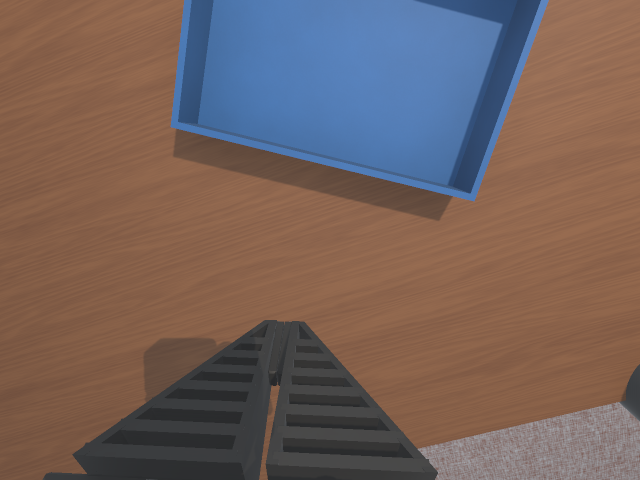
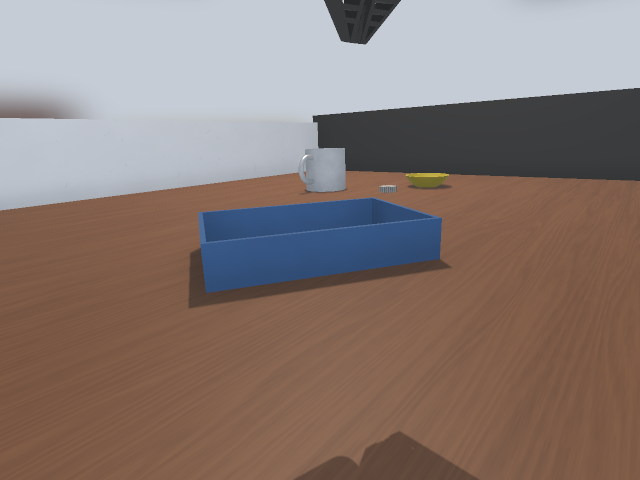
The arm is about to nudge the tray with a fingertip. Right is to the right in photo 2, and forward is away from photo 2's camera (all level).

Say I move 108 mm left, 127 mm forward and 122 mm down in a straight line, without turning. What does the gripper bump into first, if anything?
Nothing
